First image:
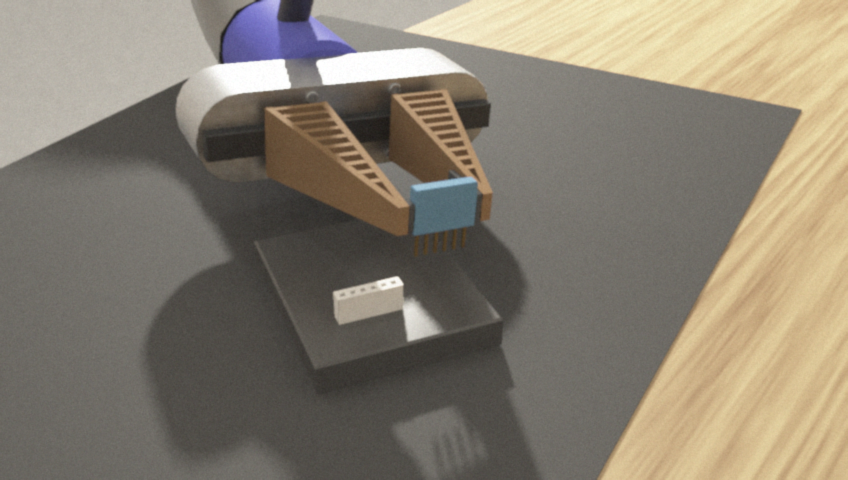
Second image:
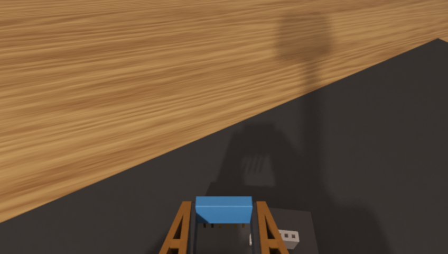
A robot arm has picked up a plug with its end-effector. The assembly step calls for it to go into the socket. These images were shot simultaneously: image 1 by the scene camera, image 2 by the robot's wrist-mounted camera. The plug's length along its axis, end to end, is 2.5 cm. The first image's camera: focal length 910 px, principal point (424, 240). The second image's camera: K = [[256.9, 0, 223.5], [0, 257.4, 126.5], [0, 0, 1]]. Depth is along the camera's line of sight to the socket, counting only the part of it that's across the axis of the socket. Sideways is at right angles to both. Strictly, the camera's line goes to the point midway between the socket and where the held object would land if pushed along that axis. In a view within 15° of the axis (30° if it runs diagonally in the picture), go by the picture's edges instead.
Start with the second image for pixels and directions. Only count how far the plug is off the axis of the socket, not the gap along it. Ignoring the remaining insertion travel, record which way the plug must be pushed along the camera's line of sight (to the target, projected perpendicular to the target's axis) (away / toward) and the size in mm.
Away, 11 mm

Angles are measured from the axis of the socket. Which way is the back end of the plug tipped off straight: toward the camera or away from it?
The back end is tipped toward the camera.

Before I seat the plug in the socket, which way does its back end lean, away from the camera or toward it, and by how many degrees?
Toward the camera, by 3.5 degrees.

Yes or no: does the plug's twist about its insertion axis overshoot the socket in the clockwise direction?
No

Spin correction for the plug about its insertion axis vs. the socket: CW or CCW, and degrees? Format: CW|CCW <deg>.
CW 3.4

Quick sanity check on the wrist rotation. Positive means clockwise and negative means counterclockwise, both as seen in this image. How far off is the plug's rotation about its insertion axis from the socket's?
-3.4°

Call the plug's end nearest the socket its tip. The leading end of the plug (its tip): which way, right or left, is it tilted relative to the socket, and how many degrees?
Right, 3.8°

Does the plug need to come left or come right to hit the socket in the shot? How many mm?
Right, 23 mm

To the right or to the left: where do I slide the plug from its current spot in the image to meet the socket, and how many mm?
To the right, 23 mm
